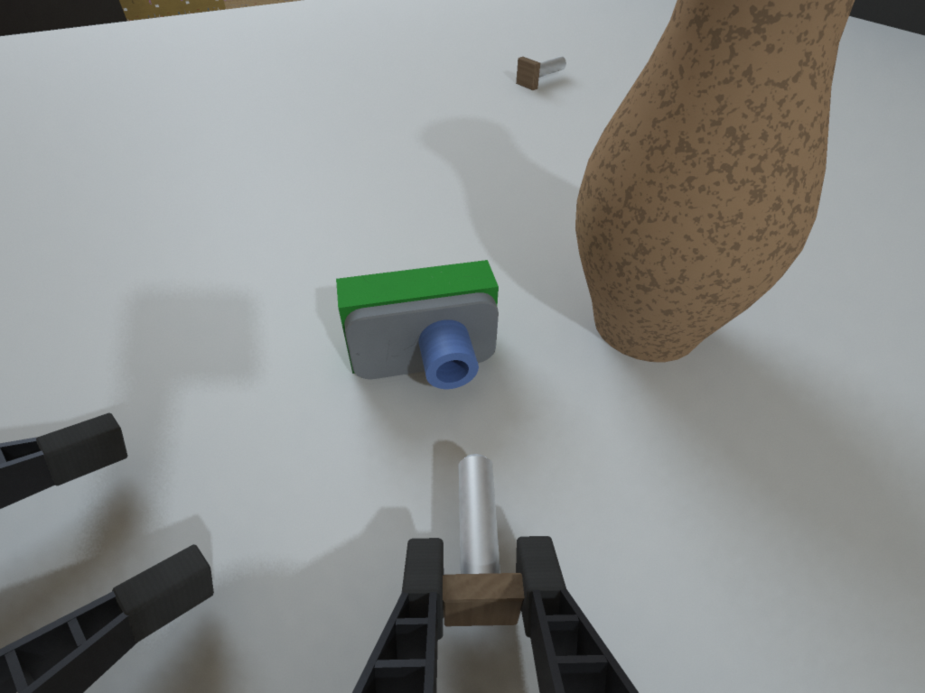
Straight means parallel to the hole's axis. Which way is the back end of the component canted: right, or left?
It's canted left.
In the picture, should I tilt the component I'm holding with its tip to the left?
Yes
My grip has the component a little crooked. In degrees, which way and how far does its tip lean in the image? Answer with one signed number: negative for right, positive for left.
-11°
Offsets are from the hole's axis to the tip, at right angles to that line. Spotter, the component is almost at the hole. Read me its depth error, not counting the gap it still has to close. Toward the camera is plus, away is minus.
-3 mm
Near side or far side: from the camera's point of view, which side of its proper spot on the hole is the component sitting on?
Far side
